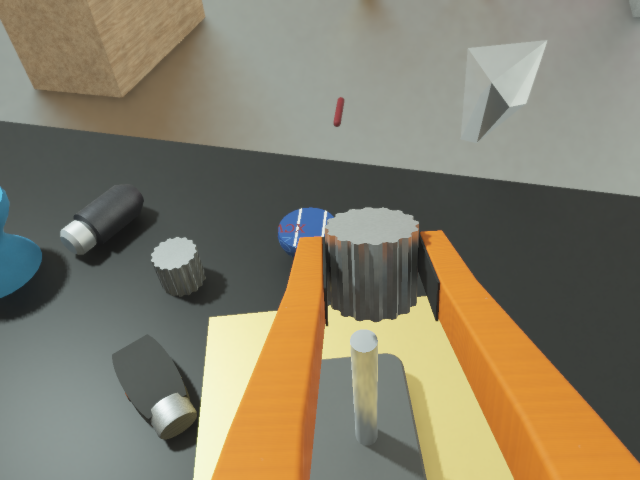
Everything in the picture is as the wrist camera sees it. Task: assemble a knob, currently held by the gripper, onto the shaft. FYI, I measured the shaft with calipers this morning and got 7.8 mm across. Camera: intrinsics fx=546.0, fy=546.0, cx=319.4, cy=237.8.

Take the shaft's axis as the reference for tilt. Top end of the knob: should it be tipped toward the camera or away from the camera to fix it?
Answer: toward
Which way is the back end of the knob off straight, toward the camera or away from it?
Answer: Away from the camera, by 20°.
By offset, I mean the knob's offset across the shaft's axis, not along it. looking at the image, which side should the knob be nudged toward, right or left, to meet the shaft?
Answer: left
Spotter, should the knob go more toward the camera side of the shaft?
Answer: Yes
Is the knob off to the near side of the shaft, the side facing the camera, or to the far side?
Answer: far
